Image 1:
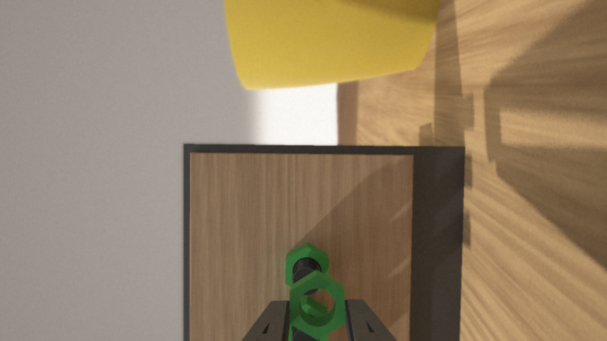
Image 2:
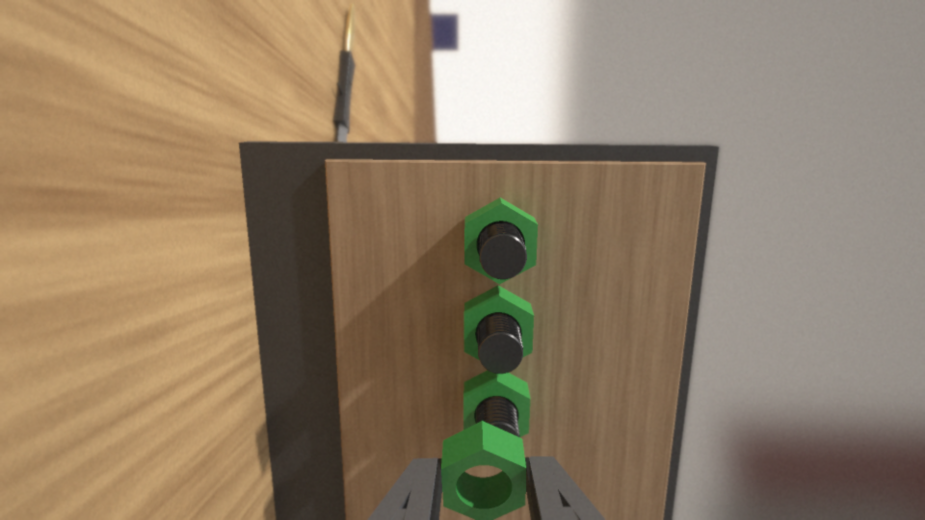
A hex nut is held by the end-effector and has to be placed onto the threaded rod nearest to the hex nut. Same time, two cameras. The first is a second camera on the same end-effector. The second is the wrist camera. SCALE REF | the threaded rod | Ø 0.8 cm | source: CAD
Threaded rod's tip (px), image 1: (306, 281)
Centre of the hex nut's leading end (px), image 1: (317, 299)
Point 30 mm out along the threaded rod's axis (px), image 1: (302, 336)
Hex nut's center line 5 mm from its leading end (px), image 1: (317, 305)
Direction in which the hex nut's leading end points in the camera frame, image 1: [0.03, 0.08, 1.00]
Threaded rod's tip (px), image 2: (498, 441)
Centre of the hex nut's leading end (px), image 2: (483, 456)
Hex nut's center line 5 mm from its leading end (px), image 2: (483, 478)
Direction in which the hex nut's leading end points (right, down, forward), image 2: [0.01, -0.37, 0.93]
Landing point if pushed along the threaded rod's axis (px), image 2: (482, 432)
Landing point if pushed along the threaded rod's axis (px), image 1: (316, 289)
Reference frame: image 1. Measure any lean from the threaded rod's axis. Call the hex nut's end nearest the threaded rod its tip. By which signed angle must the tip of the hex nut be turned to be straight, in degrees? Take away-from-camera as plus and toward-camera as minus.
-6.7°
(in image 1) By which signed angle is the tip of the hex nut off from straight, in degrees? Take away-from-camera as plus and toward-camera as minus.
+6.7°
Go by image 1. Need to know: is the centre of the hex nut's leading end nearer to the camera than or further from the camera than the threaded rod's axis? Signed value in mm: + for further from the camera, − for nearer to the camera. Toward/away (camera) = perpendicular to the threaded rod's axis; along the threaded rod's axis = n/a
1.9
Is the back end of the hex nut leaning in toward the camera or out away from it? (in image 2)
away
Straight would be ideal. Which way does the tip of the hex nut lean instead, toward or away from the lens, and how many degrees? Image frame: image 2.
Toward the lens, 6.7°
